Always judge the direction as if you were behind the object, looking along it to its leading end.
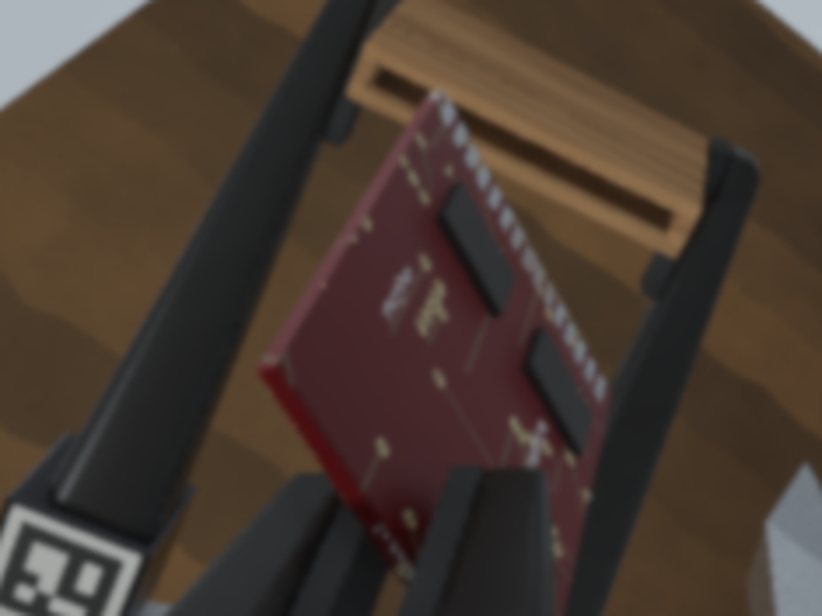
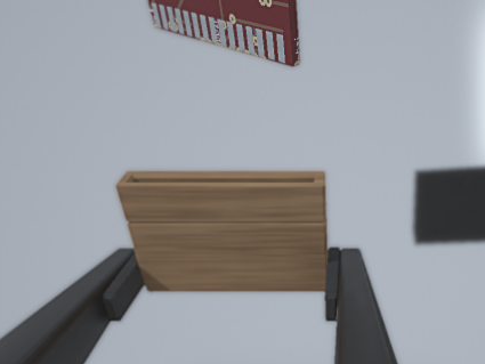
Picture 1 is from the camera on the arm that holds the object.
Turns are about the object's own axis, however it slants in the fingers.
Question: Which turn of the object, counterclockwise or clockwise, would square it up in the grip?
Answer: Clockwise
